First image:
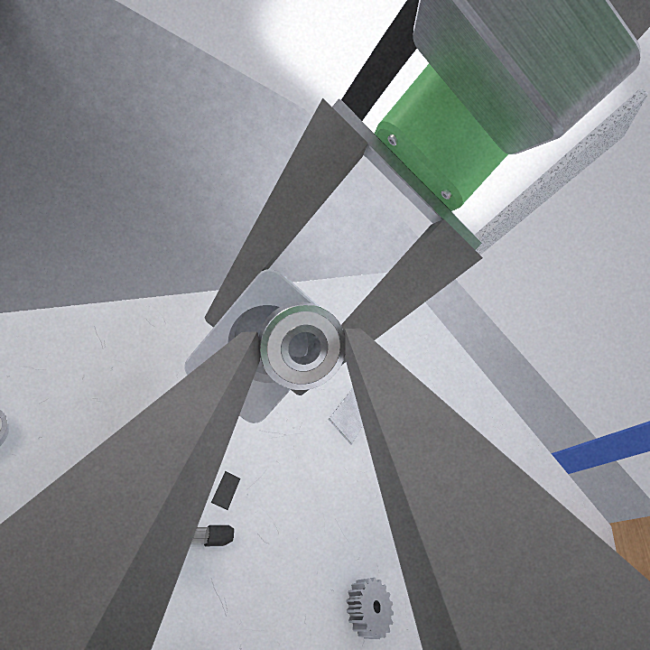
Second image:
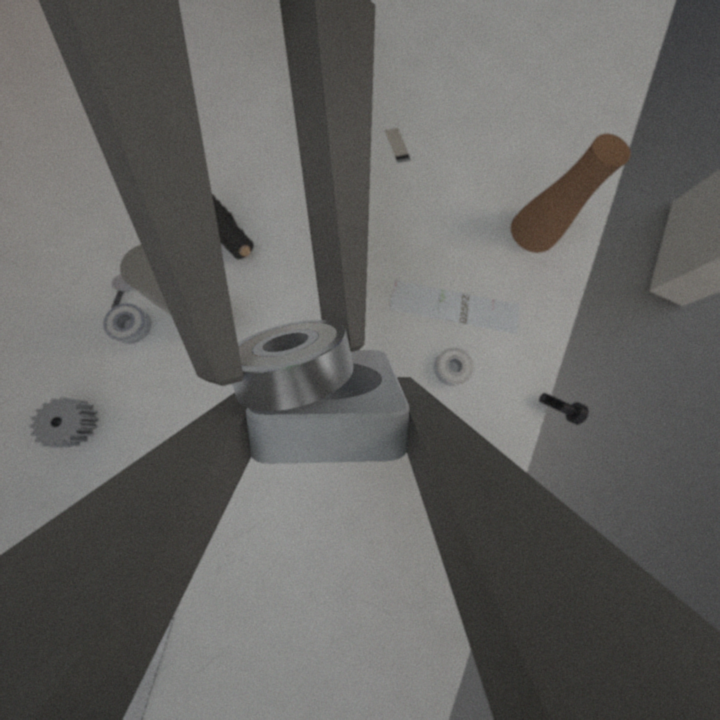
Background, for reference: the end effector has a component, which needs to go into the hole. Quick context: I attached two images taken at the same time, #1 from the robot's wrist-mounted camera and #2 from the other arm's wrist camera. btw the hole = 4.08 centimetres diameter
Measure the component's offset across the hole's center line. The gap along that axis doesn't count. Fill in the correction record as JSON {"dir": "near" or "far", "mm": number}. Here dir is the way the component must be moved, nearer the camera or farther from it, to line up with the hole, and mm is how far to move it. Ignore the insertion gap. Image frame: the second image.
{"dir": "far", "mm": 11}
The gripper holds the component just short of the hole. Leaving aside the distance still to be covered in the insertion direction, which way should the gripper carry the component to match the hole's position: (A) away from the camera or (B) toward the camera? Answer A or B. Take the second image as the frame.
A
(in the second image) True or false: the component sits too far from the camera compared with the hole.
False
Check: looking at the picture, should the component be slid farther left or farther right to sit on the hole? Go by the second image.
Farther right
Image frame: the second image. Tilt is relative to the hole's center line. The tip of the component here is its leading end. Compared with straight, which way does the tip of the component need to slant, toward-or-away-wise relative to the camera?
Toward the camera
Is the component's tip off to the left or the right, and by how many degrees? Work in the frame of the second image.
The right, 11°
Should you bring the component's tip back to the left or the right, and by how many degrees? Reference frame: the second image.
The left, 11°
